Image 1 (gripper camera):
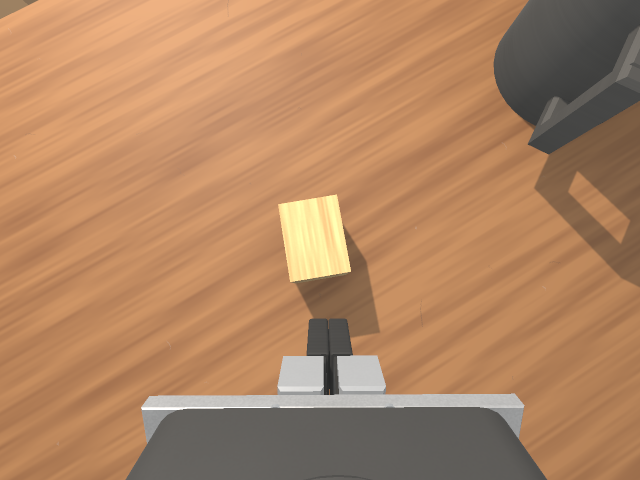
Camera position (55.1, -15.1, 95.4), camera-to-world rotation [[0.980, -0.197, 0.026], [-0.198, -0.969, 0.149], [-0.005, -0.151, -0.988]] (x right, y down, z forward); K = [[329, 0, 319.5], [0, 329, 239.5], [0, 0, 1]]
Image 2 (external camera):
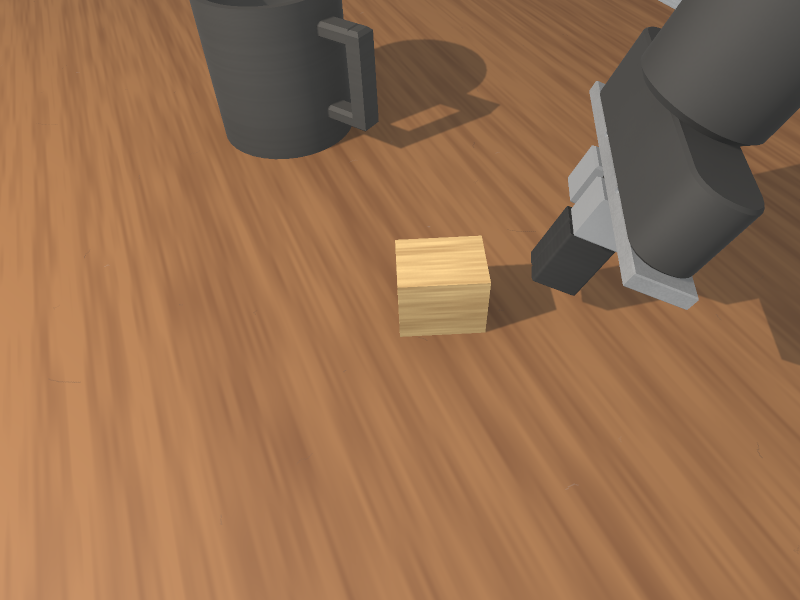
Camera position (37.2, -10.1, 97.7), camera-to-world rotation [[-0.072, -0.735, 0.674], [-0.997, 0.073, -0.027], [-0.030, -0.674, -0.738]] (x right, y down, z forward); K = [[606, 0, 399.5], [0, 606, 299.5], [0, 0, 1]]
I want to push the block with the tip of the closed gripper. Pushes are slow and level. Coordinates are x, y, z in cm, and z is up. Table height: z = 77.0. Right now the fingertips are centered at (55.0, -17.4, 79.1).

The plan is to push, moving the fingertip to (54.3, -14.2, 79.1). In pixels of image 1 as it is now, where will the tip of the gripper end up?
(300, 275)

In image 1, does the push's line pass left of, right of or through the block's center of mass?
Left of it

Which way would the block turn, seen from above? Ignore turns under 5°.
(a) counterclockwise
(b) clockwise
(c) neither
b
